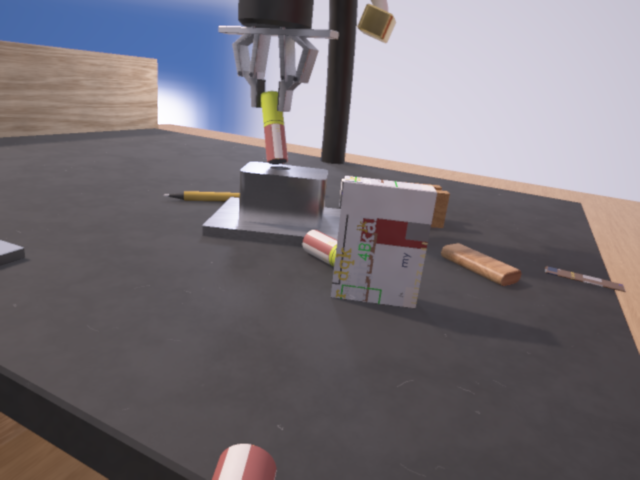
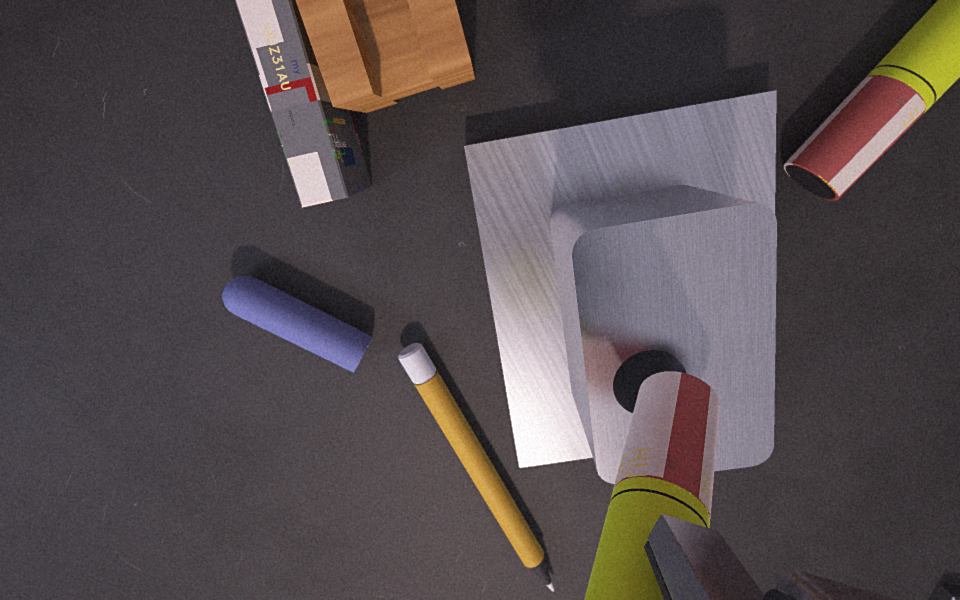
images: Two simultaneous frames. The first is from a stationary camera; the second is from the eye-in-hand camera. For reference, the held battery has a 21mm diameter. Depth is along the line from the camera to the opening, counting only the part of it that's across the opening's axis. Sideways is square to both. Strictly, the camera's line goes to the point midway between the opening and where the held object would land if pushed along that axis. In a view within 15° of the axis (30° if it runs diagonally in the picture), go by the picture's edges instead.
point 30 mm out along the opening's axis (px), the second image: [690, 445]
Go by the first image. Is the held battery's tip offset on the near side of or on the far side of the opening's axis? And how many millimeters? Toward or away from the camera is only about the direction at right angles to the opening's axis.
near side, 5 mm
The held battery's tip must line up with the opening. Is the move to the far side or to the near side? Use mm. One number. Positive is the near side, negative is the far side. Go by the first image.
-5
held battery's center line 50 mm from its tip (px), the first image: [272, 114]
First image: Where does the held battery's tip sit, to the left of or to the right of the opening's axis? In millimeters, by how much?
left, 3 mm
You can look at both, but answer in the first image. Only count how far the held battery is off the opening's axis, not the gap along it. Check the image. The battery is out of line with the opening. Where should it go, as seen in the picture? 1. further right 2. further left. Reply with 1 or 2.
1
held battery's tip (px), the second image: [678, 399]
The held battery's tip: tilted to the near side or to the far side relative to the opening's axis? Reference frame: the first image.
near side
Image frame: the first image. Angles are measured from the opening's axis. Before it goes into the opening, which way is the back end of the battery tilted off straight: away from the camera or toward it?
The back end is tilted 29° away from the camera.
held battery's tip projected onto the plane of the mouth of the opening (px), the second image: [669, 387]
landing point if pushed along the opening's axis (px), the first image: [277, 168]
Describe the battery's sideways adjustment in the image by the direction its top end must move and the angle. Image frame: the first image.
Right, 9°
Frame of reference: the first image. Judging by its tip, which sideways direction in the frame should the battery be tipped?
Left
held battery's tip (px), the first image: [277, 161]
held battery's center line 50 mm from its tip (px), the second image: [648, 569]
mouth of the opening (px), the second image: [649, 383]
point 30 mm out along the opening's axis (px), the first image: [282, 137]
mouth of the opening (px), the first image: [280, 167]
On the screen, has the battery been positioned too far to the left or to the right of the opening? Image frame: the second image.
It has been positioned too far to the right.
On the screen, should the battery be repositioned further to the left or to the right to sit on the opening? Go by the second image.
It should be repositioned further to the left.
